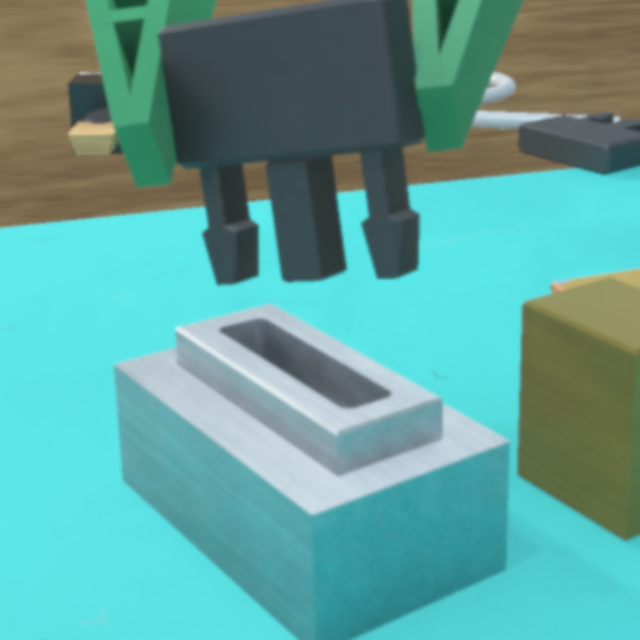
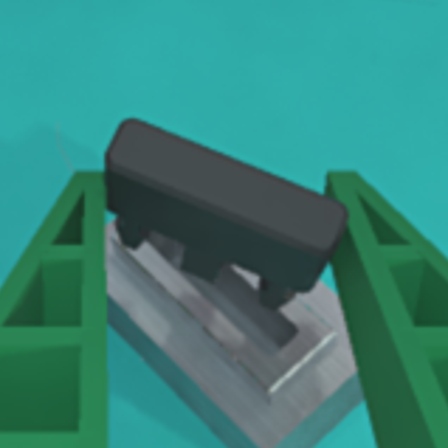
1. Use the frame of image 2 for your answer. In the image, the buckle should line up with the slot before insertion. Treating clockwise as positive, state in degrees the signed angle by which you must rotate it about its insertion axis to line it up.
+25°

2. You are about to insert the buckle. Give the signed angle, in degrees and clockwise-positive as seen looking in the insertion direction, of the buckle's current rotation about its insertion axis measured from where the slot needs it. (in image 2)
-25°

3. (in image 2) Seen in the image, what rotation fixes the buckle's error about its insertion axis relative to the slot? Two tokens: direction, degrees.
clockwise 25

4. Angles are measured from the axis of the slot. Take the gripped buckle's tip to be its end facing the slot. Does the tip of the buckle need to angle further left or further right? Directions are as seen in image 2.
Further right

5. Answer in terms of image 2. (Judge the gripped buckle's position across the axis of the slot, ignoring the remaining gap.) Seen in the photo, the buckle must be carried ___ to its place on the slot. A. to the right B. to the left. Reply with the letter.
A

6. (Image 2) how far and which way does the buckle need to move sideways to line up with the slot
2.3 mm right

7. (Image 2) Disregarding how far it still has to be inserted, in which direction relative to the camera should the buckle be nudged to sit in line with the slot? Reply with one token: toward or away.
away

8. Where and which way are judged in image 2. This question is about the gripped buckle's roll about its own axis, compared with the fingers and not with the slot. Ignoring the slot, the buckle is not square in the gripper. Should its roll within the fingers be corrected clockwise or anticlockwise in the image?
Anticlockwise

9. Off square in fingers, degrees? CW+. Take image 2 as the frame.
+24°

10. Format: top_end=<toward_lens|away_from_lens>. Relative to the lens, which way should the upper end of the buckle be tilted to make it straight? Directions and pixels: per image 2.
top_end=away_from_lens

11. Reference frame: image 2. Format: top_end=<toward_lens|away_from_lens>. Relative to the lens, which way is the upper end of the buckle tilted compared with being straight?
top_end=toward_lens
